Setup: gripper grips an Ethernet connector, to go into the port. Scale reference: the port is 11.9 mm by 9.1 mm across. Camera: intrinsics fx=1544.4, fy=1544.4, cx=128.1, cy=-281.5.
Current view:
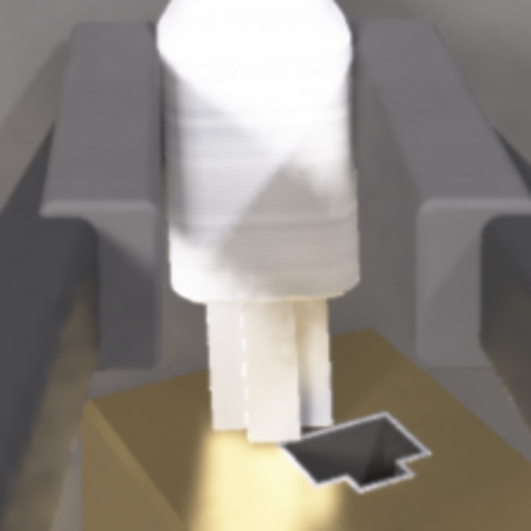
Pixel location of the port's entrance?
[352, 449]

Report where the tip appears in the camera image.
[270, 410]

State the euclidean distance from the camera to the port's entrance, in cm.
16.6 cm

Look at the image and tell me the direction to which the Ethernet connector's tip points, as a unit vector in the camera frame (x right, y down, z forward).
[0.06, 0.99, 0.14]

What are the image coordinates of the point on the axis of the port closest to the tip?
[352, 444]

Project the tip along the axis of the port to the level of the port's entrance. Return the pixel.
[270, 414]

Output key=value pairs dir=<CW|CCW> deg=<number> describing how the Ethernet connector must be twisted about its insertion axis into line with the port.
dir=CCW deg=25

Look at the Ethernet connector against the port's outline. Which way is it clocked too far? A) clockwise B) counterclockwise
A

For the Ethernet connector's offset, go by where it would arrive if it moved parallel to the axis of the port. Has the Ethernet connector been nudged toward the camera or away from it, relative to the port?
Away from it

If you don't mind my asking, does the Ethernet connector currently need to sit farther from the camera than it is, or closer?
closer
